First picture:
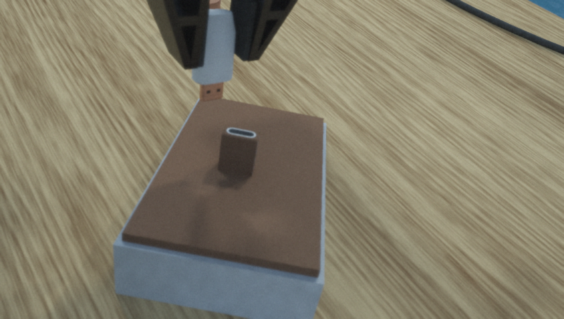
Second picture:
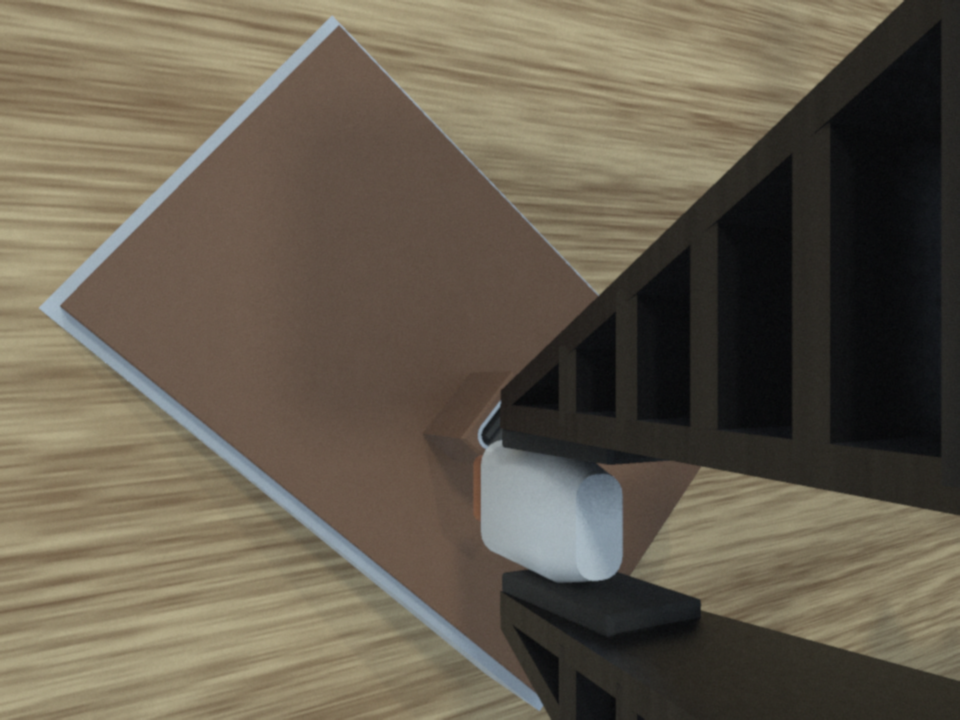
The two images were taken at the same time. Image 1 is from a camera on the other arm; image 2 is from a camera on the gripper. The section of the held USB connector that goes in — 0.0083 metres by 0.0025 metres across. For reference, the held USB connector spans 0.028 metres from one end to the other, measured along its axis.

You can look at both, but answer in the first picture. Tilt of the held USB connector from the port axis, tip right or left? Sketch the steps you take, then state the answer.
Tip at [211, 98]
20 mm back along its center line: [214, 39]
If it were straight, that would be at [216, 40]
The difference has a component of 2.5 px left
At about 3.32 px/mm, that's 2.5 / 3.32 = 0.8 mm
Its rear end leans asin(0.8 / 20) = 2° that way, so its tip points right
Answer: right
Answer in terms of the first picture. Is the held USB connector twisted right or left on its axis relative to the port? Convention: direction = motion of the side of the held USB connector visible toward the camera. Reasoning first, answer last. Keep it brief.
Across its tip, its midline runs from [200, 100] to [222, 96]
Matched to the port, that would run from [198, 96] to [223, 100]
So it's rolled about 41° right
Answer: right
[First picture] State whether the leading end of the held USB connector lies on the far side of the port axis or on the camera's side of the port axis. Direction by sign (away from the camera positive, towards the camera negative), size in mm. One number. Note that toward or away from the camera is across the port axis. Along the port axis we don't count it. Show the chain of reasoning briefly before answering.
The first picture: tip at [211, 98], port at [241, 132]
The second picture: tip at [481, 487], port at [503, 419]
Let g be the gap along the axis, d the offset away from the first picture's camera, and s the offset to the right in the first picture
s ≈ -11.2 mm
In the first picture it looks 9.7 mm out along the axis: 0.86 g + 0.5 d + 0.02 s = 9.7
In the second picture it looks -2.1 mm out along the axis: 0.44 g - 0.79 d + 0.42 s = -2.1
Solving: g = 10.2 mm, d = 2.4 mm
Answer: 2.4
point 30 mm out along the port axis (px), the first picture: [253, 48]
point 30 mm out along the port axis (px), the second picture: [625, 428]
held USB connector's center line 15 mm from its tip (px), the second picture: [535, 505]
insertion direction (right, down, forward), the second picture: [-0.42, 0.03, 0.91]
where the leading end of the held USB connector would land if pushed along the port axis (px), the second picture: [450, 480]
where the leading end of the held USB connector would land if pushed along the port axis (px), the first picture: [208, 125]
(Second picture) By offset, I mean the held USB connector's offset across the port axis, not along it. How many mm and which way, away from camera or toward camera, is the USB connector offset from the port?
6.6 mm toward the camera.
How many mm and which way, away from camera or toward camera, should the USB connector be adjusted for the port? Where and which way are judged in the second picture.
6.6 mm away from the camera.
